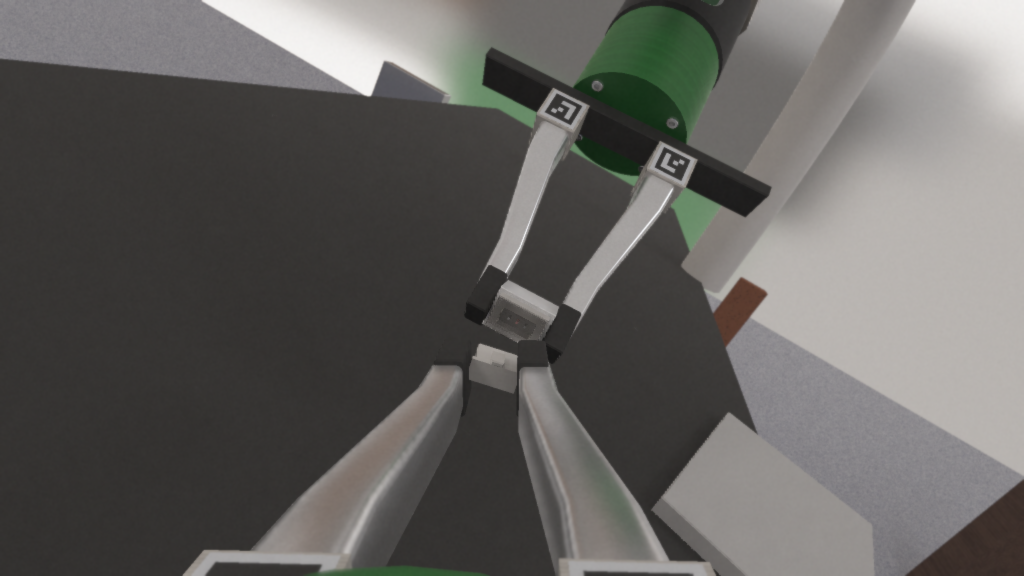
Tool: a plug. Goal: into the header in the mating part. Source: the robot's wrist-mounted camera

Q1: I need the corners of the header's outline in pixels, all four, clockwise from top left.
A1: [503, 306], [536, 324], [528, 340], [495, 322]

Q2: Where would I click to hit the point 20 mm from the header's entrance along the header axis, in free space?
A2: [506, 338]

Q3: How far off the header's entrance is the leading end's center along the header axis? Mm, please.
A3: Hard to tell from nearly end-on: about 16 to 34 mm. A look from the side would settle it.

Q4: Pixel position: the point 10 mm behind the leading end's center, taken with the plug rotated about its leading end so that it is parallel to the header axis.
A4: [489, 367]

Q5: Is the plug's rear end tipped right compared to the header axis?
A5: Yes

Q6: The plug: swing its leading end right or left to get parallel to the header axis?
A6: Right

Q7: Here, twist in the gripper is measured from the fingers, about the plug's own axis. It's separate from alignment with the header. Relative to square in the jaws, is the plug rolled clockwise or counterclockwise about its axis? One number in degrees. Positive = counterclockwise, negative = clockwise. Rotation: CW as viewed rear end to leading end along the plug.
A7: -18

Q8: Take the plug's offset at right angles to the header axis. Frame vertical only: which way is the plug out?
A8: Toward the bottom

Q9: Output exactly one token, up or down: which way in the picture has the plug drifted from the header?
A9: down

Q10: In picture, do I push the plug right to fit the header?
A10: Yes

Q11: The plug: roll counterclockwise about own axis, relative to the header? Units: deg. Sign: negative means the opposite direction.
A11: 8

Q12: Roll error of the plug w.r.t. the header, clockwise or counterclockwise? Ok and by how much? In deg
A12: Counterclockwise, 8°

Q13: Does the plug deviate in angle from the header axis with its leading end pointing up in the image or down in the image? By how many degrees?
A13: Up, 4°

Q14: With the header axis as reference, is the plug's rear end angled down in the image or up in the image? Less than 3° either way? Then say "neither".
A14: Down

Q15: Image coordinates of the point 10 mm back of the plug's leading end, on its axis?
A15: [493, 370]

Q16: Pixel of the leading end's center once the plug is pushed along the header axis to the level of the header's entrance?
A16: [506, 340]

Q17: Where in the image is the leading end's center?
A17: [495, 357]

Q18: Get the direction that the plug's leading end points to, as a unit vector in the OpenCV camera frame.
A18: [0.02, -0.22, 0.98]

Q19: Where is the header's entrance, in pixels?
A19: [515, 323]

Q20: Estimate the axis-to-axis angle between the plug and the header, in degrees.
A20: 8°
